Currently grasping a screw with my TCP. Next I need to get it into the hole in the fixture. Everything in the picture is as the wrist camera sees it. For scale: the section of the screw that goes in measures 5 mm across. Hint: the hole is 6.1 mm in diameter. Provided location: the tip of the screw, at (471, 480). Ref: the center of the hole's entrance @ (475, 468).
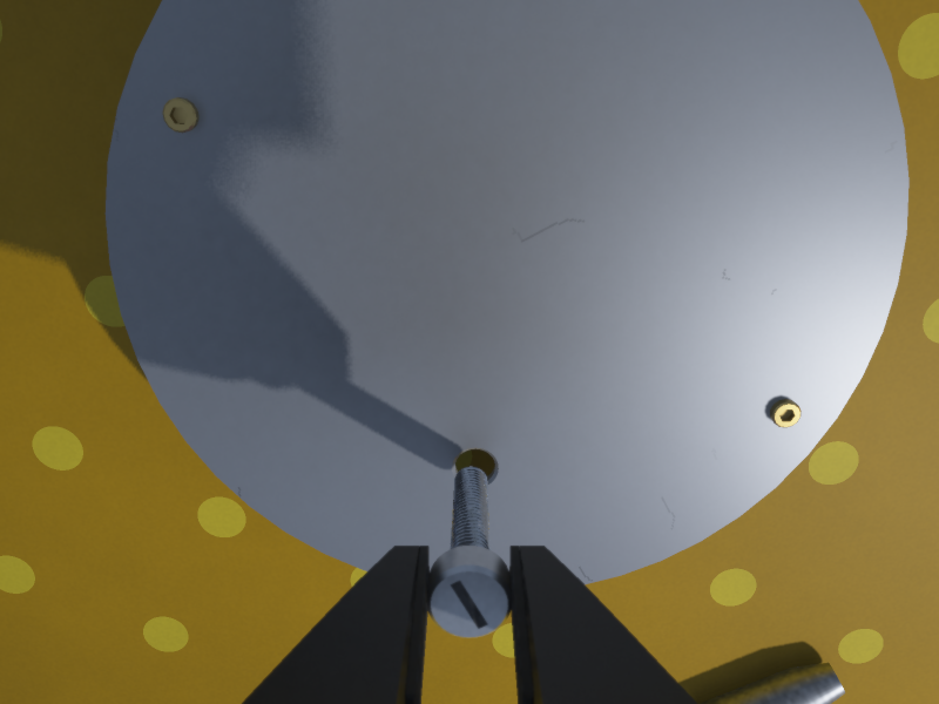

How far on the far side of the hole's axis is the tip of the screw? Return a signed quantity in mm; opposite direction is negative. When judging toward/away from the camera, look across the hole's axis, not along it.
0
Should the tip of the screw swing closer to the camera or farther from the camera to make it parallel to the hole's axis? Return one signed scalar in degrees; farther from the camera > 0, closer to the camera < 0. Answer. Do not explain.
-4
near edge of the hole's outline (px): (475, 450)
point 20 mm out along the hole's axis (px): (476, 549)
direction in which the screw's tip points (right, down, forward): [0.01, -0.30, 0.95]
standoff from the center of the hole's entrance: 4 mm
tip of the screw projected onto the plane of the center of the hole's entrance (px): (470, 468)
